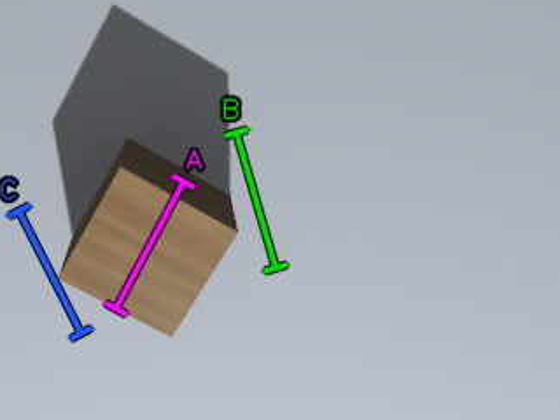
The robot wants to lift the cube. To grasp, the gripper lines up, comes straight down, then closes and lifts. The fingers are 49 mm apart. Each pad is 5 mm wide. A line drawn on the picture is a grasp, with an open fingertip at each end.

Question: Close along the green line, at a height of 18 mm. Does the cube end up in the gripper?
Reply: No
